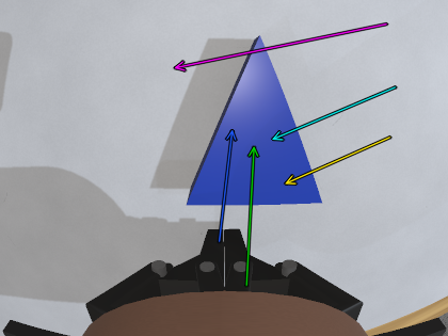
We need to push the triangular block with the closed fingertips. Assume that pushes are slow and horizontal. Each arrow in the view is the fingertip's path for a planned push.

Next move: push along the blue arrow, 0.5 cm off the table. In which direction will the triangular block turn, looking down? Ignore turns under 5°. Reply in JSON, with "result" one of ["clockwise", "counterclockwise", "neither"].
{"result": "clockwise"}
